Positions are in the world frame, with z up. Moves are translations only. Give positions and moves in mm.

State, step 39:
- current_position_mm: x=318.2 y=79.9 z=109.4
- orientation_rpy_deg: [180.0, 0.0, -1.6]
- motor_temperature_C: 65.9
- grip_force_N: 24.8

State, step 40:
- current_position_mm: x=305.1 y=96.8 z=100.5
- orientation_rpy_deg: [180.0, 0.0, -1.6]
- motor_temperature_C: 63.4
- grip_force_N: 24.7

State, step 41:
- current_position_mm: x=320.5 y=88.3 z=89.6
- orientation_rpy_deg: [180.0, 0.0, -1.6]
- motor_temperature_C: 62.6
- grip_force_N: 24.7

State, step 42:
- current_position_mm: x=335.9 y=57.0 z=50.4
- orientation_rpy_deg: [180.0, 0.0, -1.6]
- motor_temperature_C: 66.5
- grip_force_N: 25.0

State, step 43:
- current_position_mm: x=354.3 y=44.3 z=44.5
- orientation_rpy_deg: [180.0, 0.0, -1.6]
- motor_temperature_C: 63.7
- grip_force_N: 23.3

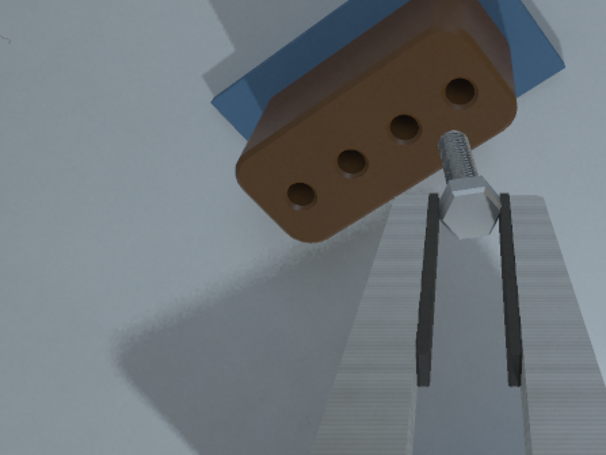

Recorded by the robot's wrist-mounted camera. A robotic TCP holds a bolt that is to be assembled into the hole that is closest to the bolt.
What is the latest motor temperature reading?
63.7 C
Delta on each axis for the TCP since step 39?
x=36.1 y=-35.6 z=-64.9
